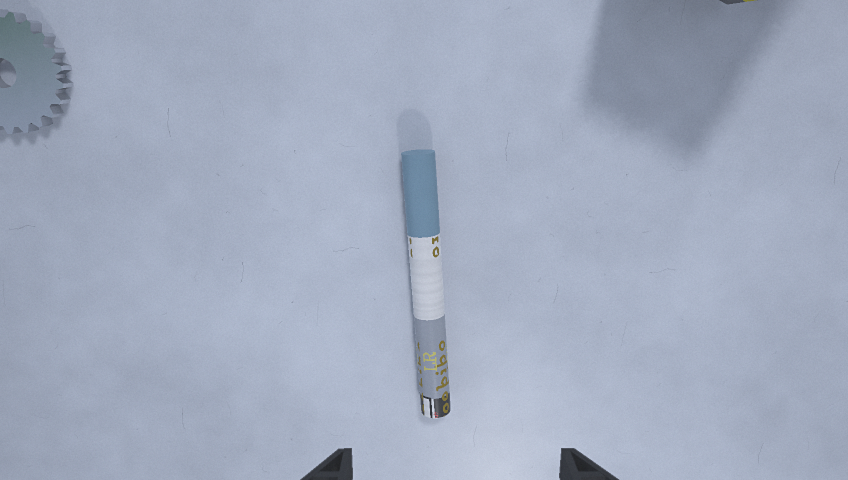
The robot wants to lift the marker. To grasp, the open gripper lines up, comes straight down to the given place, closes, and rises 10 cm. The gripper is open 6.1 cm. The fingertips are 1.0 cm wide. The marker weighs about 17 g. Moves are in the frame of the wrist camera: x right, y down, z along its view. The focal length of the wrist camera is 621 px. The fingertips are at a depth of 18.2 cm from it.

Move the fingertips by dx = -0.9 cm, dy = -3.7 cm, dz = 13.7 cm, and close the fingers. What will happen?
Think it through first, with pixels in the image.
Open fingertips: [366, 295] and [484, 295]
Their height above the table: 0.4 cm
Way in: clear.
The fingers overlap it by 1.2 cm from their tips.
Width at the pads: 1.5 cm
Once gripped, the pads press on it head-on.
Weight: about 17 g
Center of mass: [427, 288], 0.5 cm horizontally from the middle of where it's gripped
The pads can hold that.
Answer: It's held firmly, and lifts cleanly.

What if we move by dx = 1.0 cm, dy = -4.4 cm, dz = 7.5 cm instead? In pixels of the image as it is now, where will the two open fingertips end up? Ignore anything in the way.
[397, 290] and [545, 290]

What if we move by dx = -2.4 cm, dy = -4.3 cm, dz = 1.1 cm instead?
[278, 311] and [474, 311]

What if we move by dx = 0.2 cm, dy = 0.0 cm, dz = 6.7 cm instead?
[375, 403] and [527, 403]

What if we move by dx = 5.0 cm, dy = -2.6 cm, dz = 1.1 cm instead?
[517, 367] and [712, 366]

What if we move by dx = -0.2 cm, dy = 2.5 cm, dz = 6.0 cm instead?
[365, 471] and [521, 470]

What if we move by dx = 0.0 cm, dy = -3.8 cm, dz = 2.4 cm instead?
[360, 322] and [544, 322]

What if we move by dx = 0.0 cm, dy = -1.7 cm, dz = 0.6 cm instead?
[354, 400] and [555, 399]
